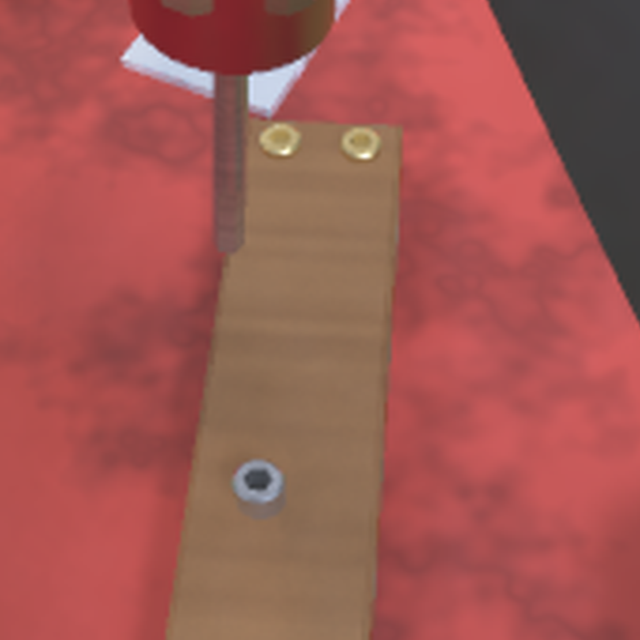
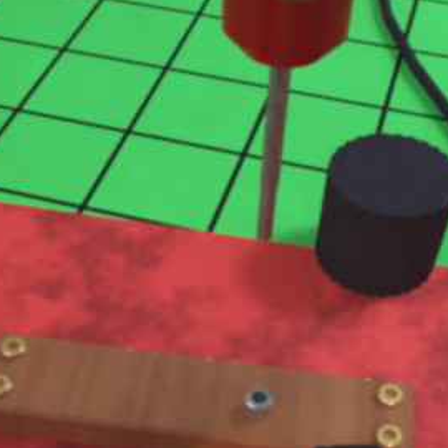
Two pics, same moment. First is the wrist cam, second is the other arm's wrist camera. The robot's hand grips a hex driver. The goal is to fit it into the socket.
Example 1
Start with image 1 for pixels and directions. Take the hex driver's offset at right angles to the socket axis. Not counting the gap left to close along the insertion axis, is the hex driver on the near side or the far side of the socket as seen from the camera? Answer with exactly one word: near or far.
far
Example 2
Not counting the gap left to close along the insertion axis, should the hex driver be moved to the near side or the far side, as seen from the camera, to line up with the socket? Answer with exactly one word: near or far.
near
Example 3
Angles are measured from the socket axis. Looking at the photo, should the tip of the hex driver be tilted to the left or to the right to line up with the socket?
To the right.
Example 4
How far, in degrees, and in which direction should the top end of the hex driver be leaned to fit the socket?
5° to the left
